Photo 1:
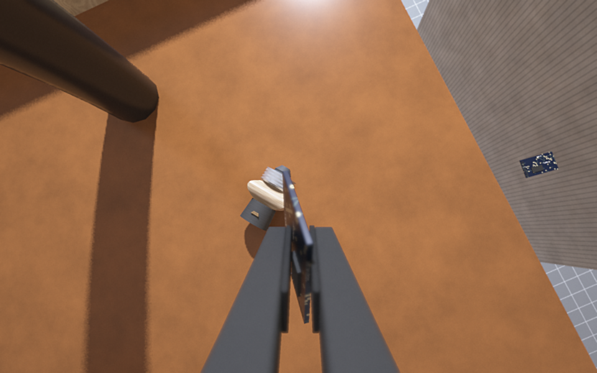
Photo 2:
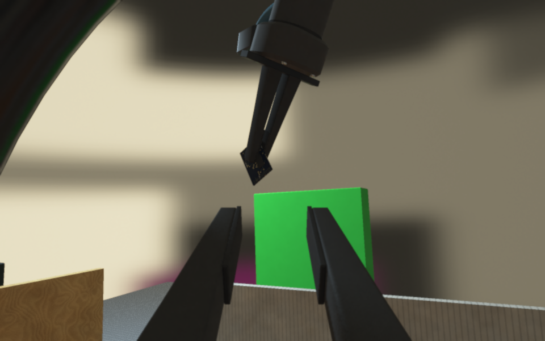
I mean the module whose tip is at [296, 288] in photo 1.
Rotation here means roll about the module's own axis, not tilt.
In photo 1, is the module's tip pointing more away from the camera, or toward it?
Away

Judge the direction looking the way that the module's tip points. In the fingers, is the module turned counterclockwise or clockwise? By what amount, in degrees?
Counterclockwise, 15°

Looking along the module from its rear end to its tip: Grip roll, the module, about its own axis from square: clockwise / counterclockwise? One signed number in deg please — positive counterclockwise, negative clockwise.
15

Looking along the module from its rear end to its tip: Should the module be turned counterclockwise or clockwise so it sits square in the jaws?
Clockwise
